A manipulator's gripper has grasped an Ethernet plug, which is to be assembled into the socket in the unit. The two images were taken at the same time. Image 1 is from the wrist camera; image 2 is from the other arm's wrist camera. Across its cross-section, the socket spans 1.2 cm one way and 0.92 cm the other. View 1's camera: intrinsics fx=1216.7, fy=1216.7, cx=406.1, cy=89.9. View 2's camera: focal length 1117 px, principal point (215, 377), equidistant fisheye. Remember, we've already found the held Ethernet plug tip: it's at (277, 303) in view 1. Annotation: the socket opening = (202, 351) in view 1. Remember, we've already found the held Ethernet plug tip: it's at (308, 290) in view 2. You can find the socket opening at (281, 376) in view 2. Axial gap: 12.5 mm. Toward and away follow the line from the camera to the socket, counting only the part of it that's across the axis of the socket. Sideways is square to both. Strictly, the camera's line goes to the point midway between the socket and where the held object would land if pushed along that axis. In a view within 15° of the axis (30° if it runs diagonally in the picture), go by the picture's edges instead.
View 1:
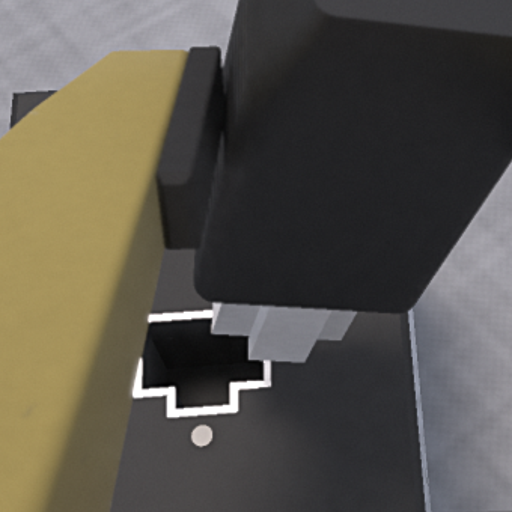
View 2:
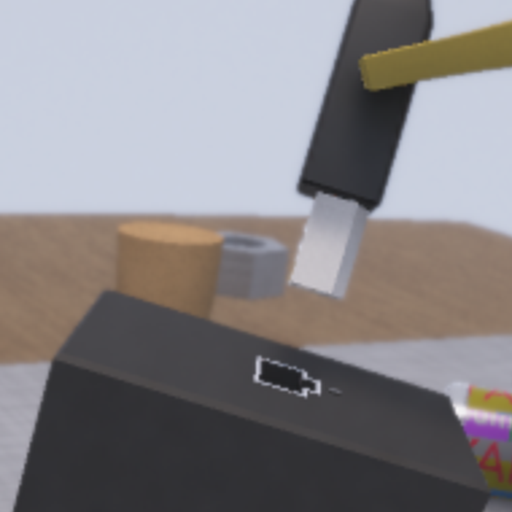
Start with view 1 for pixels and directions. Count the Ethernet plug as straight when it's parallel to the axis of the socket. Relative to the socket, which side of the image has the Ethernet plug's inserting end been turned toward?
Left

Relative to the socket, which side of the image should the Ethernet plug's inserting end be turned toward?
Right
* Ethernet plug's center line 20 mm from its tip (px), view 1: (318, 206)
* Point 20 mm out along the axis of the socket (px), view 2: (322, 254)
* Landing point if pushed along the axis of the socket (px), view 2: (284, 362)
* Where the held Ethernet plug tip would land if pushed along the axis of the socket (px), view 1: (287, 348)
